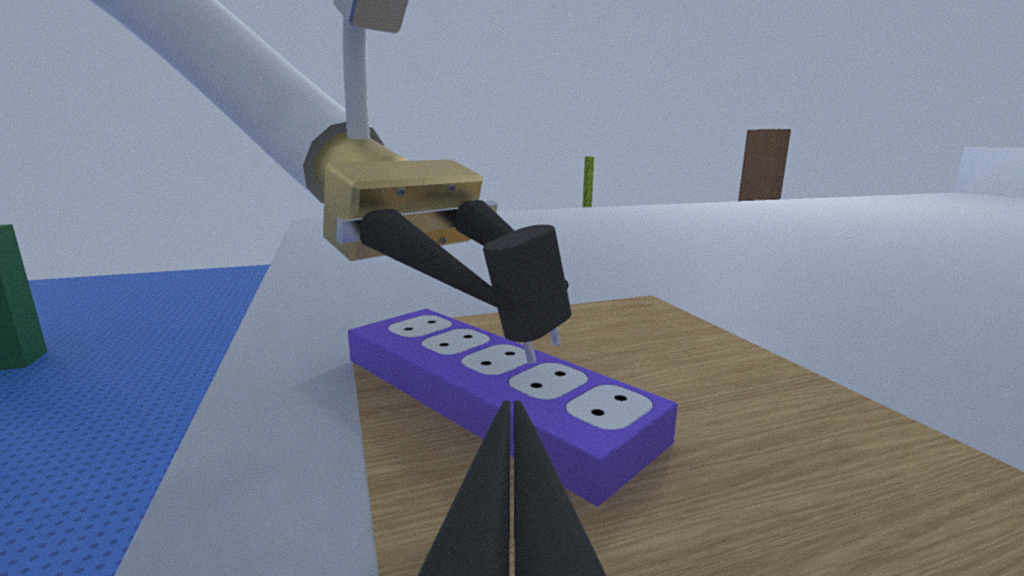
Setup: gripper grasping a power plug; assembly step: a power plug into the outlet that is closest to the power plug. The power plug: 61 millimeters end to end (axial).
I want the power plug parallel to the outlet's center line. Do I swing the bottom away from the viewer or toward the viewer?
toward
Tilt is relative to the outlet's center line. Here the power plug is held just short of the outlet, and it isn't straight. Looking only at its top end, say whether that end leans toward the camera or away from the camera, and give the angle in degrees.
Toward the camera, 4.4°
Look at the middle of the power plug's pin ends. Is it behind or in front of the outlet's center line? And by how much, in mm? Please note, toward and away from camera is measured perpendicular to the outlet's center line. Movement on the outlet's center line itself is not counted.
in front, 9.0 mm
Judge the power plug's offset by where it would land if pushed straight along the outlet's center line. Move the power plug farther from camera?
Yes
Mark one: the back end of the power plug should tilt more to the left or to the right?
right
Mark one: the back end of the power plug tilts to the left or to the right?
left
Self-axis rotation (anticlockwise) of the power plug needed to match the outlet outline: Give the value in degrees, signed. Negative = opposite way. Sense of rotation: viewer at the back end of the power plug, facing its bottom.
0.9
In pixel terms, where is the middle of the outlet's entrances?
(548, 379)
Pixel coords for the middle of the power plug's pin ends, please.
(544, 353)
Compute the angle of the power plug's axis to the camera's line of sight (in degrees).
62.8 degrees
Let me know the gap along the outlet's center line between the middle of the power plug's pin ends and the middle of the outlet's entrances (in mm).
18.7 mm
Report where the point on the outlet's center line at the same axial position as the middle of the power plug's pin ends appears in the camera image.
(549, 346)
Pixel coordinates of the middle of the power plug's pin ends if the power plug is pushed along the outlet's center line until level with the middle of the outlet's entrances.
(544, 387)
